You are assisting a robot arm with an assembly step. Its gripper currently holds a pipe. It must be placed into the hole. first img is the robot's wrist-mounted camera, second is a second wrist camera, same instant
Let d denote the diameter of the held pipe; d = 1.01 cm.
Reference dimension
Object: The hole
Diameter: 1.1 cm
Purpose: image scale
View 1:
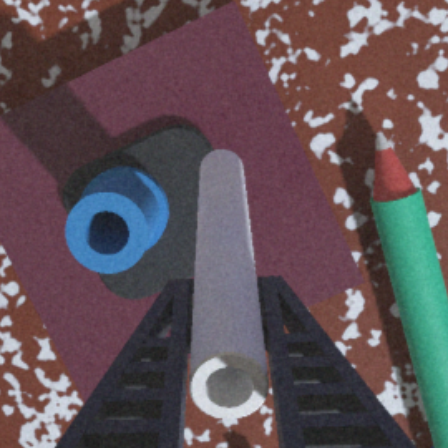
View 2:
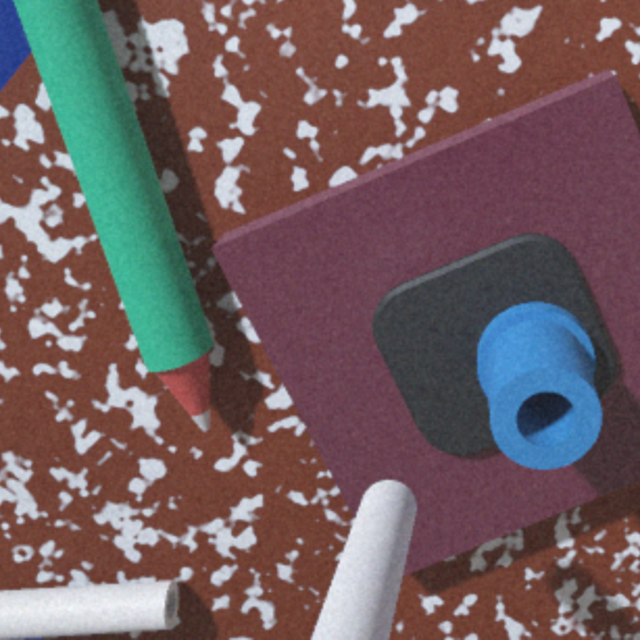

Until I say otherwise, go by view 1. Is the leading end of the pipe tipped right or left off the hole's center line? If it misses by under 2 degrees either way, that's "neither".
left

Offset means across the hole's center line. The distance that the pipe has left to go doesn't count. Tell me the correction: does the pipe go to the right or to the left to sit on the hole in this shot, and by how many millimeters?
To the left, 28.0 millimeters

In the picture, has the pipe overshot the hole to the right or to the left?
It has overshot to the right.

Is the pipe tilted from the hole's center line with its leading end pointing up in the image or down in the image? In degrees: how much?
up, 10 degrees

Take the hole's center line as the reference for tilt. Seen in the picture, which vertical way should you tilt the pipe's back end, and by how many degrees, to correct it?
Up, 10°

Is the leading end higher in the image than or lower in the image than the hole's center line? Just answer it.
higher

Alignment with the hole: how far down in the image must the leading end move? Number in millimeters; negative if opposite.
16.4
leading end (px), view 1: x=221, y=169
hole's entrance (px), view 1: x=106, y=233
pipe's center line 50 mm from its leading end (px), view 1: x=225, y=270
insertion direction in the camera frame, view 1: [0.05, -0.16, 0.99]
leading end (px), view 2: x=388, y=507
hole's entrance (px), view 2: x=546, y=419
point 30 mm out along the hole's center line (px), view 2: x=564, y=521
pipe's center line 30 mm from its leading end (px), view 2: x=363, y=597
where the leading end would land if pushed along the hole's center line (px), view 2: x=390, y=497
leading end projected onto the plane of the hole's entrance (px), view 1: x=222, y=167

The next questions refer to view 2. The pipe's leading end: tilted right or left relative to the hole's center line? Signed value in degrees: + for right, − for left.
3

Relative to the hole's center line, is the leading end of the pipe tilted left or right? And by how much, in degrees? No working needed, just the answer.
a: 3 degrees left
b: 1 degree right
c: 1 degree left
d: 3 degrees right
d
